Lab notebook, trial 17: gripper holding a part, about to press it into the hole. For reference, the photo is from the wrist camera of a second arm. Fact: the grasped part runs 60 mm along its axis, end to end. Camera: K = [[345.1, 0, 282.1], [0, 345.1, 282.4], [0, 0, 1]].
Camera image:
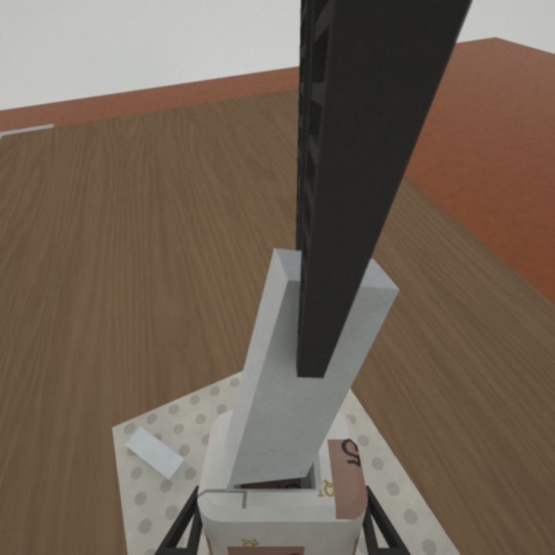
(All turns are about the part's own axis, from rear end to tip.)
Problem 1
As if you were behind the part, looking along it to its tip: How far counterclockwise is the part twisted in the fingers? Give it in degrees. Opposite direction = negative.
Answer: 13.5

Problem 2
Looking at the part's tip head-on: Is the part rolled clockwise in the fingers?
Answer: yes

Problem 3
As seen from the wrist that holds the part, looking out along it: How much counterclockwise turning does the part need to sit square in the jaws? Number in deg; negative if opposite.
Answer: -13.5
